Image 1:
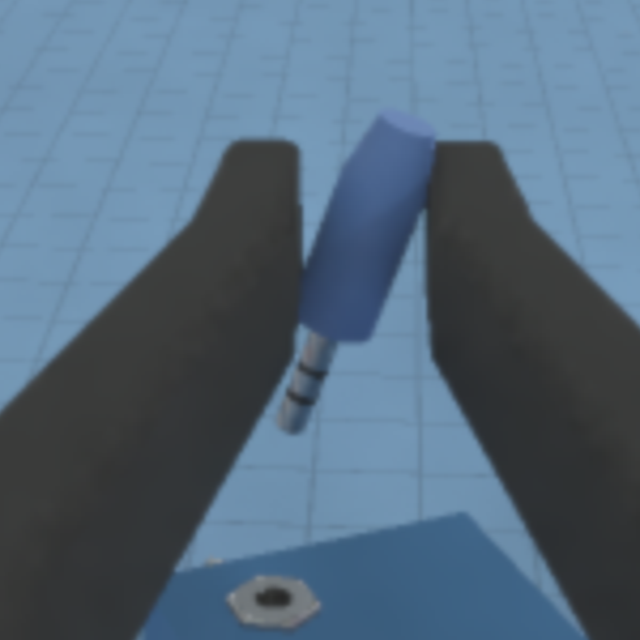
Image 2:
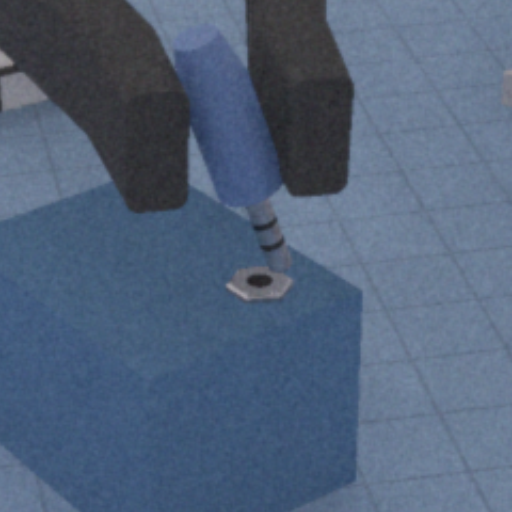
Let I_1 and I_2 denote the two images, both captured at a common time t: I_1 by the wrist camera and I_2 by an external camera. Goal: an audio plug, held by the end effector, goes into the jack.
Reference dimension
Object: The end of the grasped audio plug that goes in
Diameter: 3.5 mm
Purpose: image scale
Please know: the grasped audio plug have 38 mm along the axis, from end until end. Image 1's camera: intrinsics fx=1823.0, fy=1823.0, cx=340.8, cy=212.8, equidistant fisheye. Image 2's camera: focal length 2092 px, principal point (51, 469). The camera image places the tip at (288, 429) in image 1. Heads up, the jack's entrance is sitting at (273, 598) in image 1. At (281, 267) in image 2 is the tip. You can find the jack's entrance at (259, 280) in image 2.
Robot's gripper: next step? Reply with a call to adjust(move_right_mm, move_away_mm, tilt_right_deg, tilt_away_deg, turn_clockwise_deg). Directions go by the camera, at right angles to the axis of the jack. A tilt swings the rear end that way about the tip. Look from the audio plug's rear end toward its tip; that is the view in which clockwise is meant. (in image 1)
adjust(-1.4, -16.2, -18, 0, 0)
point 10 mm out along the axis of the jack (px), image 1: (274, 517)
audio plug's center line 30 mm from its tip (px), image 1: (382, 188)
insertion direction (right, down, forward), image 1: [-0.03, 0.93, 0.38]
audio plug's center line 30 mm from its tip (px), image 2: (214, 87)
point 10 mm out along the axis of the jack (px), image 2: (259, 221)
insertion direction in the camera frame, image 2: [0.05, 0.81, 0.58]
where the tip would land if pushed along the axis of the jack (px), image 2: (280, 337)
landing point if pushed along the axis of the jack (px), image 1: (287, 517)
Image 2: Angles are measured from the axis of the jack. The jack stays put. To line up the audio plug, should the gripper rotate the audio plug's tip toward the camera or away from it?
Rotate the tip 5.0° toward the camera.
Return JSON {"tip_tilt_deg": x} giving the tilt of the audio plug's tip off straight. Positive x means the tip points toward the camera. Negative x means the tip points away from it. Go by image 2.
{"tip_tilt_deg": -5.0}
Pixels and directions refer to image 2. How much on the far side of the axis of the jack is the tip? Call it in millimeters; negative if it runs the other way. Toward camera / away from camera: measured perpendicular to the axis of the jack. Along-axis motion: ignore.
-16.0
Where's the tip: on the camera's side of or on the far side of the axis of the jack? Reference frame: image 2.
camera's side
